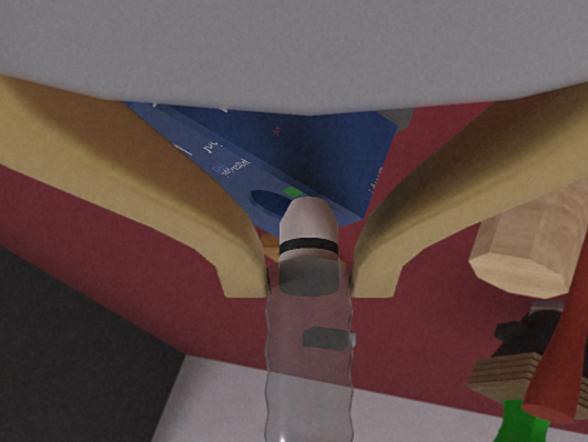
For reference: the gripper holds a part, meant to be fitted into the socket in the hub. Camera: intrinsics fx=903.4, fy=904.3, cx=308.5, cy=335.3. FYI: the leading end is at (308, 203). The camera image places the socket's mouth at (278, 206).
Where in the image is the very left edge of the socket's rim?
(250, 195)
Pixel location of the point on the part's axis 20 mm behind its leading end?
(308, 315)
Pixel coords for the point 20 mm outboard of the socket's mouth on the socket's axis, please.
(241, 300)
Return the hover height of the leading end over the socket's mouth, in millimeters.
4.0
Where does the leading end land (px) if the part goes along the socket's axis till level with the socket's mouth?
(316, 183)
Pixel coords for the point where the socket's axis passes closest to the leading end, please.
(271, 225)
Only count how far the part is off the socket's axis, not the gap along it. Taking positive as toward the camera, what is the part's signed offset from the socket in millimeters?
+17.6 mm
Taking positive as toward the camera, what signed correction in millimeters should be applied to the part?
-17.6 mm
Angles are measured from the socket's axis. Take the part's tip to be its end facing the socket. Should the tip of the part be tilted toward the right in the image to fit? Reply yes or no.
yes
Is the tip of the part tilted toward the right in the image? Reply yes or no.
no
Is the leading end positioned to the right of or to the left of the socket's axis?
right
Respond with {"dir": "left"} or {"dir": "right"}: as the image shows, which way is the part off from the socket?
{"dir": "right"}
